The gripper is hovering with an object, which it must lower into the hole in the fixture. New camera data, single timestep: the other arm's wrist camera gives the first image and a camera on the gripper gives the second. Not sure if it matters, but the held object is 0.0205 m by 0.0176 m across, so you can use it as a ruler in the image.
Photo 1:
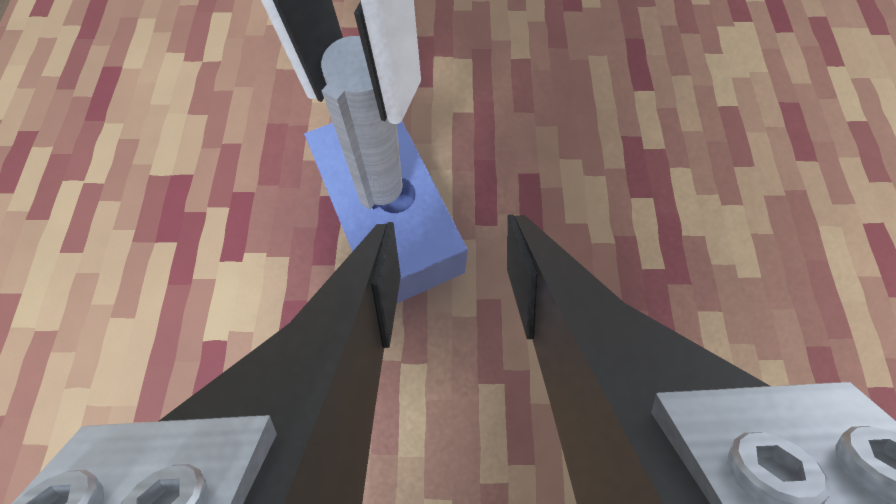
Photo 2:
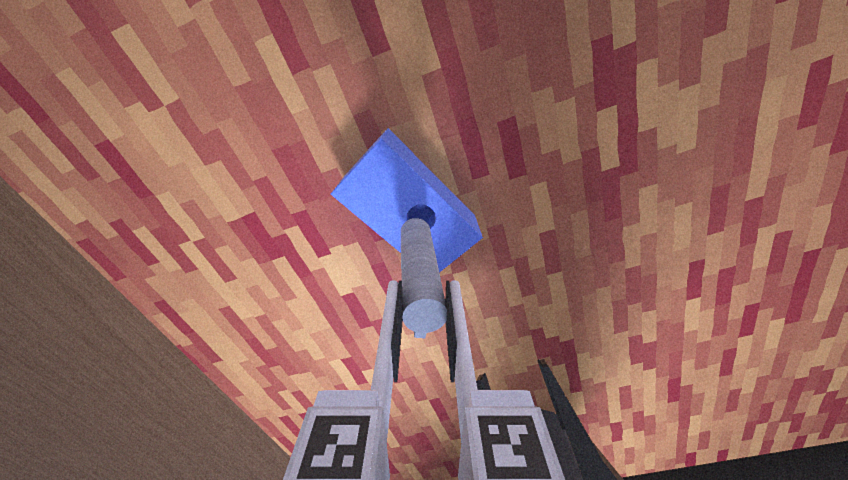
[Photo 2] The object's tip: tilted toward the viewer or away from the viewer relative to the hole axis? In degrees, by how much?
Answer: 1° toward
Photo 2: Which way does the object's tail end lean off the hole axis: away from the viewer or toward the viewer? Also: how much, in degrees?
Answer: 1° away
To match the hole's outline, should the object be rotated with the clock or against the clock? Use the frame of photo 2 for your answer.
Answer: with
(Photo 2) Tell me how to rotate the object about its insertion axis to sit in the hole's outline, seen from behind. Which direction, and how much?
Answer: Clockwise, 34 degrees
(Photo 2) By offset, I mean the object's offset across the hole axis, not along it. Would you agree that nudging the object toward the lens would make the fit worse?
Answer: No
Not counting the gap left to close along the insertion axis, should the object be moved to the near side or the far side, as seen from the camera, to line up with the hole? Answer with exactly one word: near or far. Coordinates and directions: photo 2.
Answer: near
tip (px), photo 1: [381, 185]
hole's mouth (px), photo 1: [395, 194]
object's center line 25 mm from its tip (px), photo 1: [375, 155]
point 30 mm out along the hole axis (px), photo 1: [385, 158]
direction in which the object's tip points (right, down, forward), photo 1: [-0.07, 0.29, 0.95]
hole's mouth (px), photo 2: [421, 218]
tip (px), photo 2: [415, 231]
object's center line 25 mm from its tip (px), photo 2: [418, 254]
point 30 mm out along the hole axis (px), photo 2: [420, 241]
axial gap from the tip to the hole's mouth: 12 mm
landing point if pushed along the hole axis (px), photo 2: [415, 223]
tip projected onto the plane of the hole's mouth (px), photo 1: [385, 198]
